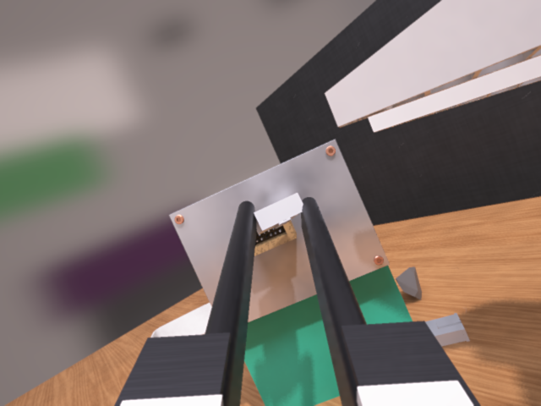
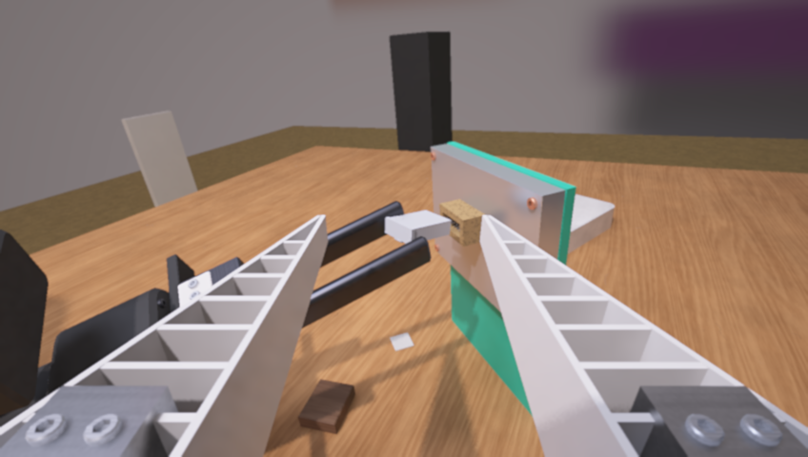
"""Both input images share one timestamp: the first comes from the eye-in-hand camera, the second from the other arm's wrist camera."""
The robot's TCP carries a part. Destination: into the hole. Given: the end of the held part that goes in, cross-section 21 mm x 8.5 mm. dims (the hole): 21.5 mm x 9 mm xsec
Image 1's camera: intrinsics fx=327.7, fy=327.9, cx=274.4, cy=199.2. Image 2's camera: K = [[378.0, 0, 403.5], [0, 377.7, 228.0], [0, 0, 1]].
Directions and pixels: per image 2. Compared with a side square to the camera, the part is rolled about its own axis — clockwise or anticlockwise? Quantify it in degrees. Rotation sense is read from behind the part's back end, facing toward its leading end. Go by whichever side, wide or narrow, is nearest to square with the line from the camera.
26 degrees clockwise
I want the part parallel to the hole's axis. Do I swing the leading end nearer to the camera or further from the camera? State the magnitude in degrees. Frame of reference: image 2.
19 degrees nearer
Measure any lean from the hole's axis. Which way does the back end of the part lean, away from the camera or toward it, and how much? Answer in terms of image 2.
Toward the camera, 19 degrees.
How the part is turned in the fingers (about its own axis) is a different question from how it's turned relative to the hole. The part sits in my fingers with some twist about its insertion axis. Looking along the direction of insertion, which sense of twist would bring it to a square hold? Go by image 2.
Clockwise
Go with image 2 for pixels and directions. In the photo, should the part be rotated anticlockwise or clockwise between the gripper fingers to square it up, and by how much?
It should be rotated 22° clockwise between the fingers.
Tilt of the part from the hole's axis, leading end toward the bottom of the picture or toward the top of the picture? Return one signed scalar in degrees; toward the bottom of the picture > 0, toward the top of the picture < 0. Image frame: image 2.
0
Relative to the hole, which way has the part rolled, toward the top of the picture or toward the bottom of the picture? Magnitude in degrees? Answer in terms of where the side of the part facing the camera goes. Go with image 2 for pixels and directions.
1 degree up
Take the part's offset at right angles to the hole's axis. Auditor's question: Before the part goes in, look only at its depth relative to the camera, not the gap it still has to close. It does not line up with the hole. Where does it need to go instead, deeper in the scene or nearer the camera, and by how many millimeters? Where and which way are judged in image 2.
Deeper in the scene, 11.0 mm
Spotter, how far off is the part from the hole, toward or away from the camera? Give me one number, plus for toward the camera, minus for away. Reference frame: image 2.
+11.0 mm
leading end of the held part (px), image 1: [272, 219]
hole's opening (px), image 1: [267, 234]
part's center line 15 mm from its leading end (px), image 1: [276, 215]
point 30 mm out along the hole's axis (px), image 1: [261, 245]
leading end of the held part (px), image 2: [437, 221]
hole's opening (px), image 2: [450, 224]
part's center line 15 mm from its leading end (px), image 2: [418, 226]
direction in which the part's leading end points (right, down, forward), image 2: [0.78, -0.18, 0.60]
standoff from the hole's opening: 12.9 mm
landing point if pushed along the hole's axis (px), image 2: [457, 217]
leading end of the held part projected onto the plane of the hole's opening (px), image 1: [274, 216]
